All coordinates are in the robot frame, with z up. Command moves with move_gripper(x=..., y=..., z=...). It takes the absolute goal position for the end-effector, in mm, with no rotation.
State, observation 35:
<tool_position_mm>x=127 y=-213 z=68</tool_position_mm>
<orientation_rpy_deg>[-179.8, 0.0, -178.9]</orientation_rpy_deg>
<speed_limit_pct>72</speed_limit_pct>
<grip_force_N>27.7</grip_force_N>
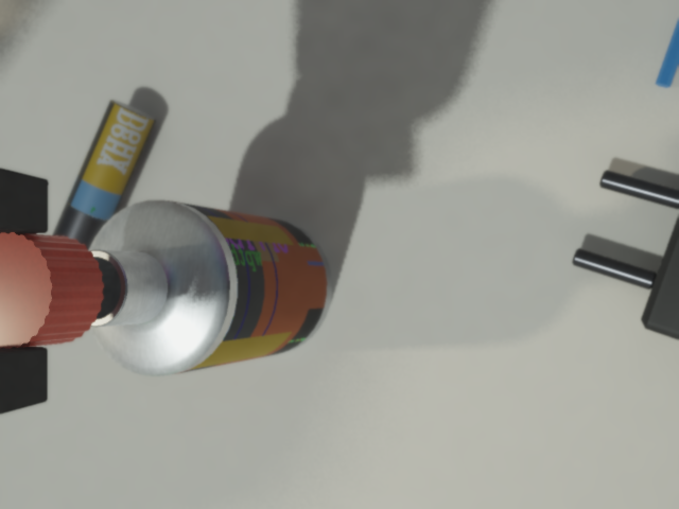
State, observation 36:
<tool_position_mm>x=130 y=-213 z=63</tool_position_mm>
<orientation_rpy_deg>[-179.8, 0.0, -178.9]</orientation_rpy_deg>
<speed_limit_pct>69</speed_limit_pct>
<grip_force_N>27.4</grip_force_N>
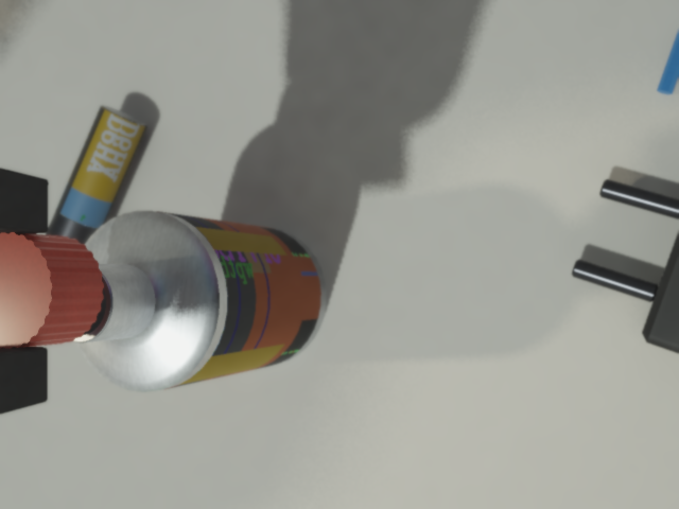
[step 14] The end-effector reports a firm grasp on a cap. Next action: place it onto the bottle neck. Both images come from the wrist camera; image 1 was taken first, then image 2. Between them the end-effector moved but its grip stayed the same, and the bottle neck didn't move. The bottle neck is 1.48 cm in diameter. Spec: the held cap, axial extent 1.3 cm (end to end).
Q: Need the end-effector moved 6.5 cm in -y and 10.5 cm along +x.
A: move_gripper(x=235, y=-278, z=63)
